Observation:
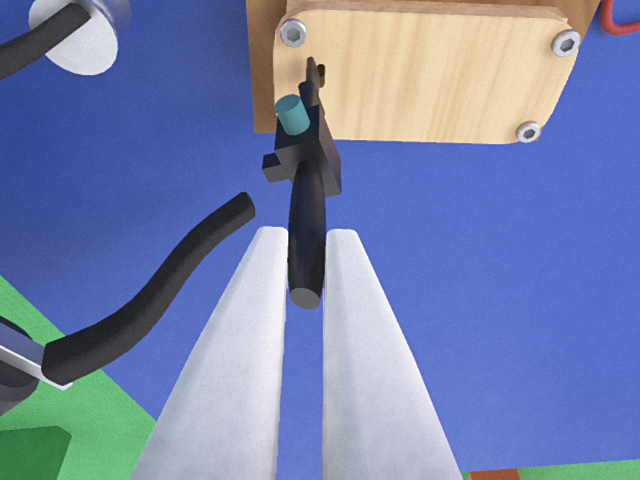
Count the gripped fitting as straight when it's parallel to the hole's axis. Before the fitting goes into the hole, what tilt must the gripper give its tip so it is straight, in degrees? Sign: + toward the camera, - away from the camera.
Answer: -6°

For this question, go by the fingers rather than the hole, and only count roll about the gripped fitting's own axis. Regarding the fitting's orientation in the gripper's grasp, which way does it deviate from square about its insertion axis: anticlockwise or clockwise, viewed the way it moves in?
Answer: Anticlockwise

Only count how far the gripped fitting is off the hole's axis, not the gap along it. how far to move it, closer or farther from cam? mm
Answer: farther, 3 mm

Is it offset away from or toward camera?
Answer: Toward

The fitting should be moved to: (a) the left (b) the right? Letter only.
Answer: b

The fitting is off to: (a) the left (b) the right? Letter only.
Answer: a

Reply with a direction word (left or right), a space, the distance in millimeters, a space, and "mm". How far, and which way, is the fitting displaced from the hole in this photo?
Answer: left 2 mm

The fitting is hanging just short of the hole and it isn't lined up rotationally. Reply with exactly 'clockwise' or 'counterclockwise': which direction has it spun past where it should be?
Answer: counterclockwise

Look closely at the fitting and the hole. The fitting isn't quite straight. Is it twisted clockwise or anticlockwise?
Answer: anticlockwise

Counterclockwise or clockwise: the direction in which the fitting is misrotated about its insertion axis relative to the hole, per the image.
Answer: counterclockwise
